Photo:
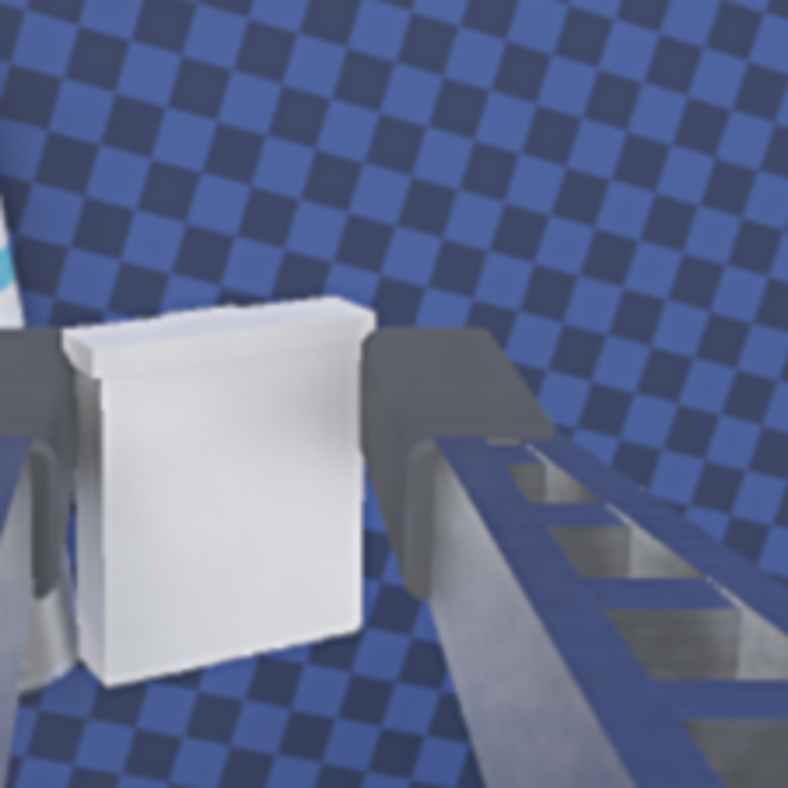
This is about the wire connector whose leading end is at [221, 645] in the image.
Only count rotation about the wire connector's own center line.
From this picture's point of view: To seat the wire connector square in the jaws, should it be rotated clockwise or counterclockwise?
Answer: Clockwise

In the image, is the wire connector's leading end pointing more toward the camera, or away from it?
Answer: Away
